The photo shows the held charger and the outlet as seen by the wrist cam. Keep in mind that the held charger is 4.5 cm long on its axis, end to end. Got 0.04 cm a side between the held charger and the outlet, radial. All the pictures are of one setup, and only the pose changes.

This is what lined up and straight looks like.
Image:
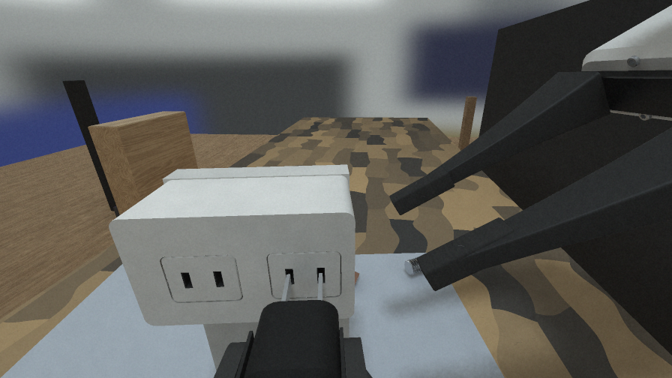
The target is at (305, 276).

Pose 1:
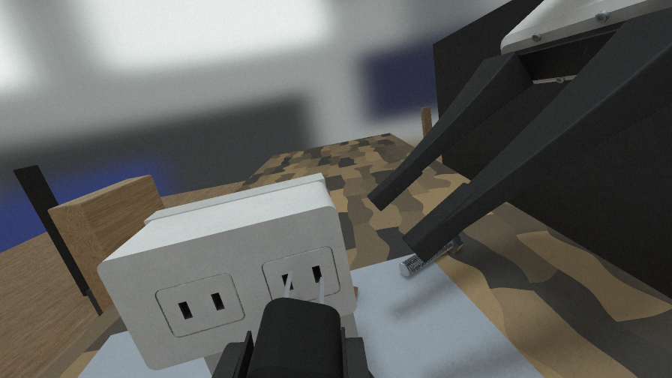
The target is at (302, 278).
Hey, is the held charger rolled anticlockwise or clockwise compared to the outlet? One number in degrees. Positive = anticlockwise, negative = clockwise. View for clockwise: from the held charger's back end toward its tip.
-26
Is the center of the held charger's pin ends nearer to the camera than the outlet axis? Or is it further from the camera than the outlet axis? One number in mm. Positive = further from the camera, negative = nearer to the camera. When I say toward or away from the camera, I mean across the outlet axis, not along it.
-2.4
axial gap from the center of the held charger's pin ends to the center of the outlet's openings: 4.5 mm

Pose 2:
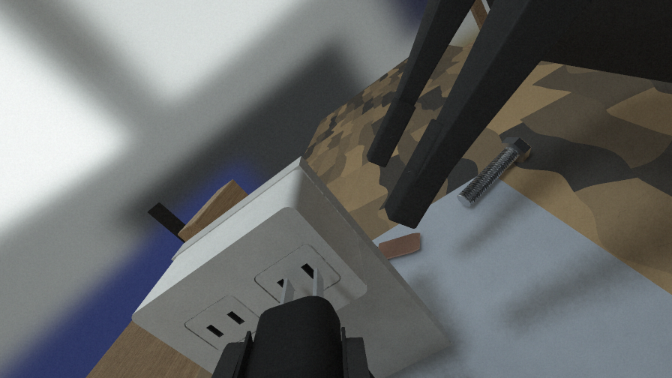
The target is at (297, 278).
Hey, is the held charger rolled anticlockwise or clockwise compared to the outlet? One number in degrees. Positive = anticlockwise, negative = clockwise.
-15
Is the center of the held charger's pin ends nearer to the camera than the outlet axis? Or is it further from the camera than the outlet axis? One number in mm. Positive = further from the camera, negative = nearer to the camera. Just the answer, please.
-2.7
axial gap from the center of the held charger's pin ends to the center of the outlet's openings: 2.5 mm

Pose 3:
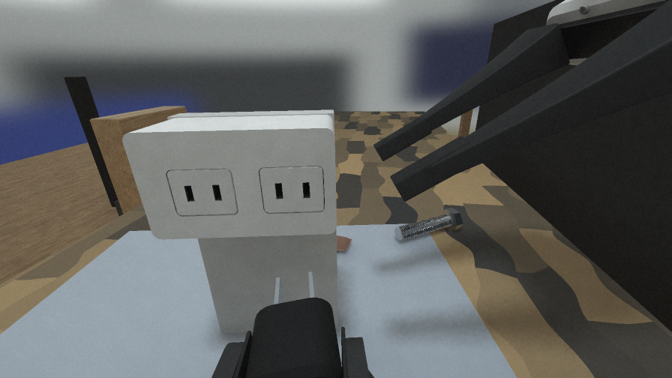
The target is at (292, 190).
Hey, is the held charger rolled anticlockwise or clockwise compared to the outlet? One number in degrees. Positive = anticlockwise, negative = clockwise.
5
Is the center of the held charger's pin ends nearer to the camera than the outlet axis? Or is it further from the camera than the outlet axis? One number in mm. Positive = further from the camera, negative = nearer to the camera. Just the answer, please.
24.3
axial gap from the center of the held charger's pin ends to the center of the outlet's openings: 30.7 mm

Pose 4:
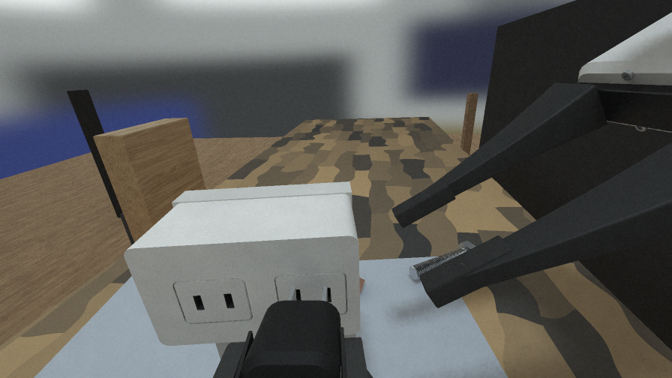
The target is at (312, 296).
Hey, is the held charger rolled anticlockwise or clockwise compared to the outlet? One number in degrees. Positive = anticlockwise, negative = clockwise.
-2
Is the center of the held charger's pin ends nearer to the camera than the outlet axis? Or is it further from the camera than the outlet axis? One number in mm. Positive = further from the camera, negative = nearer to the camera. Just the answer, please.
-4.2
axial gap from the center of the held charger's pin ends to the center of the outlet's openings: 2.5 mm

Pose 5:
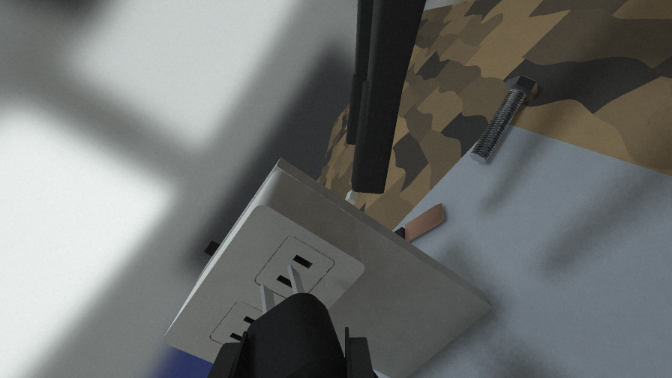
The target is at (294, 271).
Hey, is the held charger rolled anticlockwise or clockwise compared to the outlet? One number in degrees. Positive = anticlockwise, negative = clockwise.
-23
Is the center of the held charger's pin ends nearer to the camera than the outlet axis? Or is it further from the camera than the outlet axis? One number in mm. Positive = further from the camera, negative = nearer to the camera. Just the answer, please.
-1.7
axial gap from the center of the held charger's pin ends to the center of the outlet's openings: 7.4 mm

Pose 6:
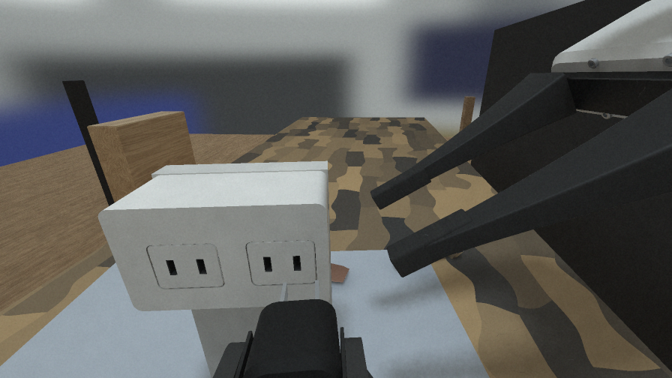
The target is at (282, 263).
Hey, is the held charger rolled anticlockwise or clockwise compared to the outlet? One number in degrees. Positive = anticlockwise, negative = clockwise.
0
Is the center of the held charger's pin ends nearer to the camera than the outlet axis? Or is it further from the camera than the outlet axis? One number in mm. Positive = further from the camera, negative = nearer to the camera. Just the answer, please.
1.4
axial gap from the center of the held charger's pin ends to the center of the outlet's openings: 11.0 mm

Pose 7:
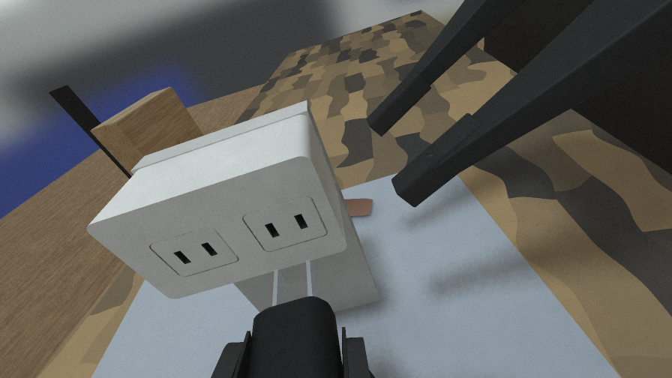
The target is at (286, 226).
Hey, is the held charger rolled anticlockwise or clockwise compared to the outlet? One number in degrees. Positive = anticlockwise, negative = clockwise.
-2
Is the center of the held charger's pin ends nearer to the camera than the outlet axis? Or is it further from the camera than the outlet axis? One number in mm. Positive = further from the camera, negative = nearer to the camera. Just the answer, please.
8.8
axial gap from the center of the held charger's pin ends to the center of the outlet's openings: 14.6 mm
